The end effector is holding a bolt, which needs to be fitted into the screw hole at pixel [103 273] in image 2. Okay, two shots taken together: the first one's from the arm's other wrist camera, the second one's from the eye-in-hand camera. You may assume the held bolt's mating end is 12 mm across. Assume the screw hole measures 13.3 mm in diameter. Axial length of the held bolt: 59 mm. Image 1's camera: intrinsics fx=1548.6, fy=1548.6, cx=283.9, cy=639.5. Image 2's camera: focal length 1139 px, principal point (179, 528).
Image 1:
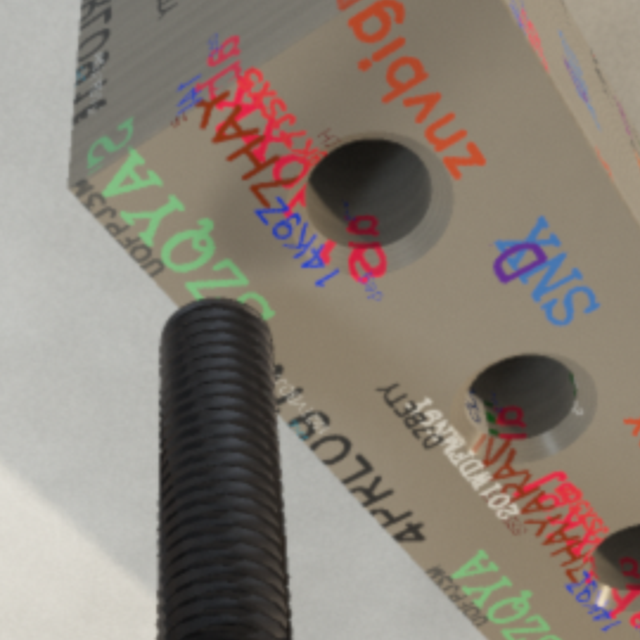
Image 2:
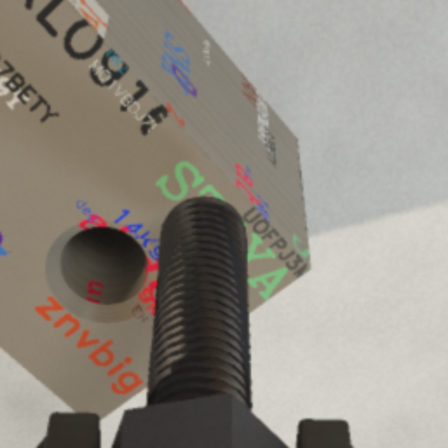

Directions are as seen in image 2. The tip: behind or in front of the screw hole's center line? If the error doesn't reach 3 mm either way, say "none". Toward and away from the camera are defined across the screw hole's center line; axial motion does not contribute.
in front
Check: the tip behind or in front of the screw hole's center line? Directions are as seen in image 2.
in front
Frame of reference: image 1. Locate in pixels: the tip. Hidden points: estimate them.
(216, 340)
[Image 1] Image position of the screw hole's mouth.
(369, 206)
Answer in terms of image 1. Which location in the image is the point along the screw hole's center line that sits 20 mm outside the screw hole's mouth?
(387, 330)
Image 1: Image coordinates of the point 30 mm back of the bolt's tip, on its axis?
(222, 551)
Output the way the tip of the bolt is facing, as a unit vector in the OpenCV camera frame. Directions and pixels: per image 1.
[-0.05, -0.76, 0.64]
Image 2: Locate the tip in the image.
(203, 234)
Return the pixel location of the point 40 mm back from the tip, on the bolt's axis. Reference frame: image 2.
(198, 414)
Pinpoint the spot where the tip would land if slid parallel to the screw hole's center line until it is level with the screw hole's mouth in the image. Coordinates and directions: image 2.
(204, 203)
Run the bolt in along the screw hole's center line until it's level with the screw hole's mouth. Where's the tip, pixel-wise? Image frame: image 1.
(214, 287)
